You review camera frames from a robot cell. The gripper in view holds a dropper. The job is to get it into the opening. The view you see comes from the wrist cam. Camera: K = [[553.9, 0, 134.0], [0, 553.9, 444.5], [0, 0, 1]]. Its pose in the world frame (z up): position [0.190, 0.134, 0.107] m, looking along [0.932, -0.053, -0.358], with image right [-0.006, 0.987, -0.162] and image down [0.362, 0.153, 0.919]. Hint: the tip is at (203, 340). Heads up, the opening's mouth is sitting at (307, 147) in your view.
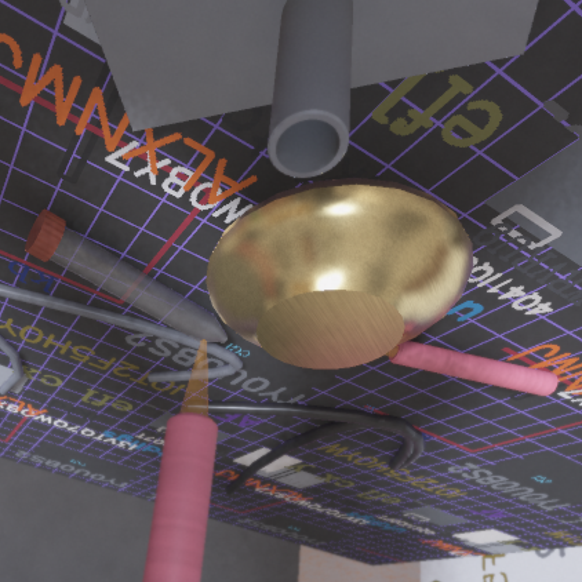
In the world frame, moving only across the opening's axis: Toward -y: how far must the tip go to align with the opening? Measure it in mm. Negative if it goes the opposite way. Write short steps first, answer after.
Move to the right ≈ 15.7 mm, along [-0.13, 0.99, 0.00]
Move further from the camera ≈ -18.8 mm, along [0.99, 0.13, 0.00]
y: 15.7 × 0.99 + -18.8 × 0.13 = 13.1 mm
So: -13.1

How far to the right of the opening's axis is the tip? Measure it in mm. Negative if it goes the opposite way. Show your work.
Tip at (203, 340), opening at (307, 147)
Gap along the axis ≈ 31.6 mm
Pushed straight in, it lands at (220, 220)
Its miss has a component of 78.1 px to the left
Scale that way ≈ 4.96 px/mm
Offset = 78.1 / 4.96 = 15.7 mm
So: -15.7

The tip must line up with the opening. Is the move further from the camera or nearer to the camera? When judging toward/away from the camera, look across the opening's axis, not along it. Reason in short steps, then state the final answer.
Tip at (203, 340), opening at (307, 147)
Gap along the axis ≈ 31.6 mm
Pushed straight in, it lands at (220, 220)
Its miss has a component of 74.4 px further from the camera
Scale that way ≈ 3.95 px/mm
Offset = 74.4 / 3.95 = 18.8 mm
So: Nearer

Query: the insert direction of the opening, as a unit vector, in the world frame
[0.00, 0.00, -1.00]

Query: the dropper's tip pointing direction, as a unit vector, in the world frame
[0.00, 0.00, -1.00]

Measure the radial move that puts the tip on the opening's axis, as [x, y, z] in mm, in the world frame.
[-20.7, 13.2, 0.0]
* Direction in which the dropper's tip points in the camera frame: [0.16, -0.92, 0.36]
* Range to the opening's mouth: 12.2 cm
